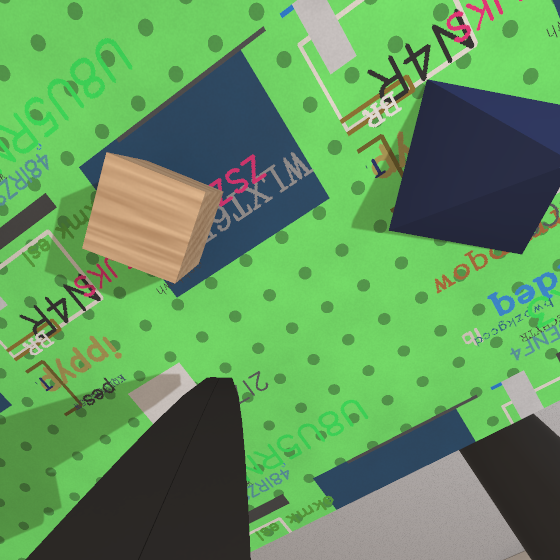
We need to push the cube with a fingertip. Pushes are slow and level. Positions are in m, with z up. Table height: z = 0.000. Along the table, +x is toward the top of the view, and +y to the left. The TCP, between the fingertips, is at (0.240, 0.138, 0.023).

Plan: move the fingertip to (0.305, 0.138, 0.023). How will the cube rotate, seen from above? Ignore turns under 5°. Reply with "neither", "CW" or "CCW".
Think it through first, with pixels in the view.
The push goes from (220, 381) to (211, 197).
In the view, it goes mostly up.
The center of mass is at (159, 217). Projected to the push's height, it's at (151, 218).
The push's line passes right of the center of mass.
Pushing up, right of the center of mass, turns it counterclockwise.
Answer: CCW
